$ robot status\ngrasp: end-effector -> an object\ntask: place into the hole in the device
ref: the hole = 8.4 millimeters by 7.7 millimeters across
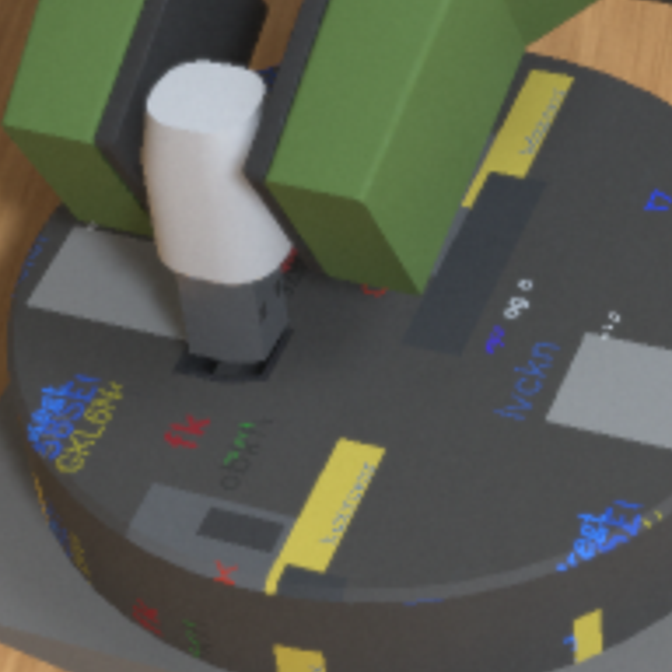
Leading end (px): x=241, y=334
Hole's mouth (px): x=236, y=345
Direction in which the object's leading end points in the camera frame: [0.18, 0.73, 0.66]
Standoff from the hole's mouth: 1.1 mm
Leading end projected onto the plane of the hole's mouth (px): x=243, y=343
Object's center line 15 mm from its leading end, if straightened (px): x=222, y=221
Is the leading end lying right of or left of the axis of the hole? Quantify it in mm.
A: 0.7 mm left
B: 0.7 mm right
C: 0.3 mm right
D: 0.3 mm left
B
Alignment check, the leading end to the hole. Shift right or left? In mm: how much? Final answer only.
0.7 mm left
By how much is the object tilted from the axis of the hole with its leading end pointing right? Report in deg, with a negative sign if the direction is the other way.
-1
